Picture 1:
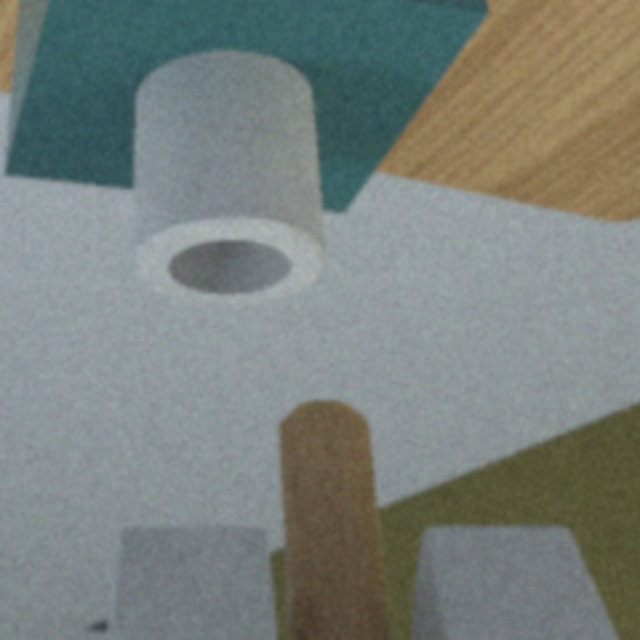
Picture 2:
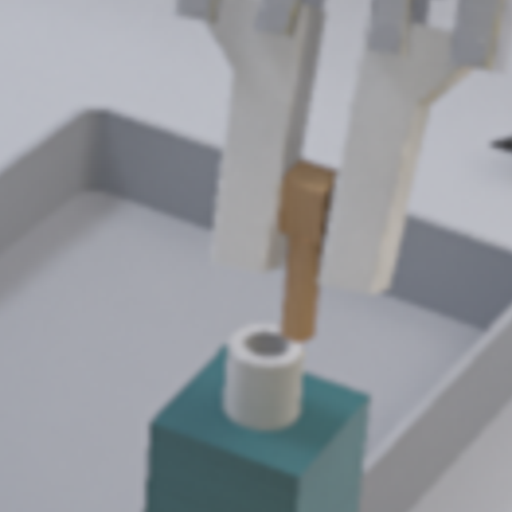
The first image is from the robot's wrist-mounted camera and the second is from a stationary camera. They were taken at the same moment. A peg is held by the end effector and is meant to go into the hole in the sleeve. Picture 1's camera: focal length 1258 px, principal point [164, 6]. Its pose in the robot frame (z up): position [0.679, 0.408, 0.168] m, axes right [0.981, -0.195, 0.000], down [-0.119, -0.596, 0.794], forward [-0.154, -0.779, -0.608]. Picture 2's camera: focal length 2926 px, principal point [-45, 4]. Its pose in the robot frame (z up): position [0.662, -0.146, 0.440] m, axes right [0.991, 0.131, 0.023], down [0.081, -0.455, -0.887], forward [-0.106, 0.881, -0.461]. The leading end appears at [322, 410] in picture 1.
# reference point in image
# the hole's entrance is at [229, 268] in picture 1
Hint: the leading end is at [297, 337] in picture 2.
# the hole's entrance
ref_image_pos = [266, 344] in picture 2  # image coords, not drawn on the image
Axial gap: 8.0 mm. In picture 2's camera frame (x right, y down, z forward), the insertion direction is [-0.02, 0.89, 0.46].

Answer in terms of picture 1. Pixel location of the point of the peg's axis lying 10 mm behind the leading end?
[333, 551]
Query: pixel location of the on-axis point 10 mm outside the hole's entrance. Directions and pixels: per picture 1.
[234, 401]
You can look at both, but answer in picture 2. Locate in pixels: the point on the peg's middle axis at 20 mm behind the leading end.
[305, 245]
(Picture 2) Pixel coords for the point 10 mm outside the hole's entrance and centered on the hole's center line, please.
[270, 300]
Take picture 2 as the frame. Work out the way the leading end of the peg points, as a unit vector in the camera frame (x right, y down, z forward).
[-0.03, 0.89, 0.46]
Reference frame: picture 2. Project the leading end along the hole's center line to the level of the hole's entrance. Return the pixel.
[294, 372]
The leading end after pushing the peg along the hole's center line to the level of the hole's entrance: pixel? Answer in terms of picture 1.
[314, 310]
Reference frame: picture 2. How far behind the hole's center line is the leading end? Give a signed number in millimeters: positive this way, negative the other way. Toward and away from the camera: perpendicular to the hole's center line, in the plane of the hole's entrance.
-8.6
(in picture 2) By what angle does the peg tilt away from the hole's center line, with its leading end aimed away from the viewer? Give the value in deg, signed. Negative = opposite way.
0
